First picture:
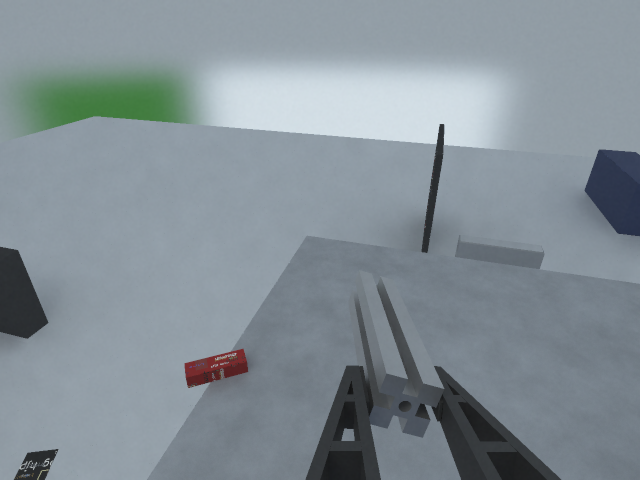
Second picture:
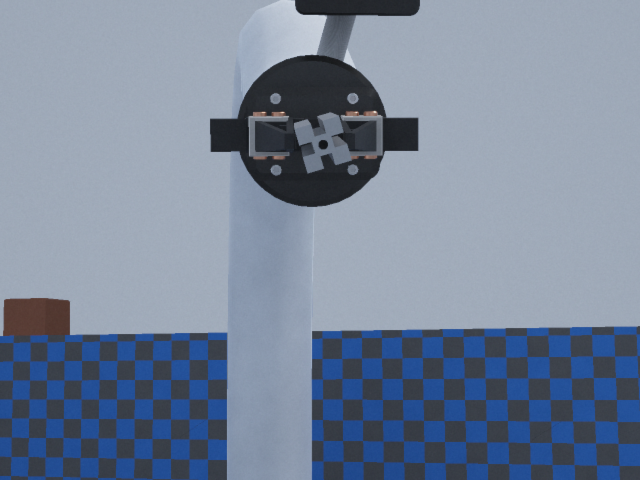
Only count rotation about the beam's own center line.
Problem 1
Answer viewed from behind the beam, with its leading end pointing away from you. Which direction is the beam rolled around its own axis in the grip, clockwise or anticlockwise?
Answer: clockwise

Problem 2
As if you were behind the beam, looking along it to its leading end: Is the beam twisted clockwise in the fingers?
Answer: yes

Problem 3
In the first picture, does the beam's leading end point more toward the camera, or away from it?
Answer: away
